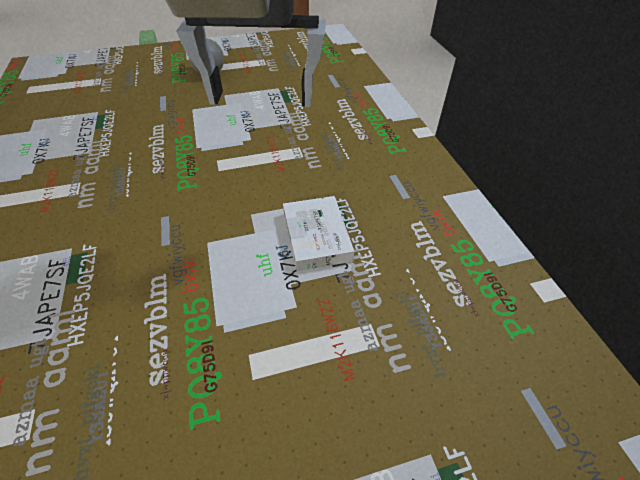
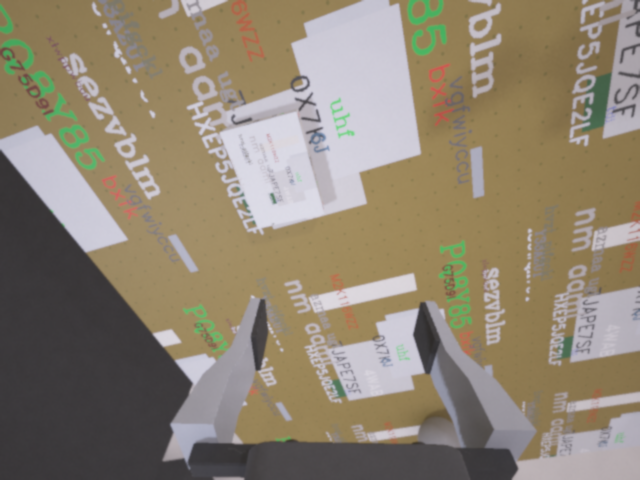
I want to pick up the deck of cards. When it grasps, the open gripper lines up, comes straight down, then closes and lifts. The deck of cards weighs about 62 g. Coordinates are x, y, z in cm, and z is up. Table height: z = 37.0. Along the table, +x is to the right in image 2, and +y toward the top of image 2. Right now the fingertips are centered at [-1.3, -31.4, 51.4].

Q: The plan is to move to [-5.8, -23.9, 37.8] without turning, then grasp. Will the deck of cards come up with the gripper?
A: No.

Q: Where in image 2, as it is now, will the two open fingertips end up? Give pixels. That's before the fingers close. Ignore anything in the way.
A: [225, 101] and [321, 103]

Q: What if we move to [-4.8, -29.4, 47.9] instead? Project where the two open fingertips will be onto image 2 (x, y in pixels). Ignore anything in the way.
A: [208, 240] and [339, 242]

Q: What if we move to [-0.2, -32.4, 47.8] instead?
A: [297, 283] and [416, 285]

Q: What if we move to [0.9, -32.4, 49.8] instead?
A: [317, 307] and [448, 309]

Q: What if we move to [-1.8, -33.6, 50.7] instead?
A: [263, 336] and [396, 339]
